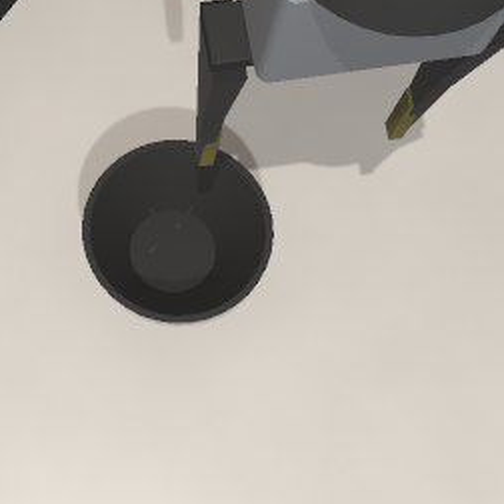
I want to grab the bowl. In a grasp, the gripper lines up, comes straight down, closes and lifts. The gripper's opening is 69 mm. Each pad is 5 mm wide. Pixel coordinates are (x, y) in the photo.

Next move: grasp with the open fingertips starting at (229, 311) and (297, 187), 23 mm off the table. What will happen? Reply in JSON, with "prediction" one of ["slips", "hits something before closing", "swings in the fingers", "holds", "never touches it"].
{"prediction": "hits something before closing"}
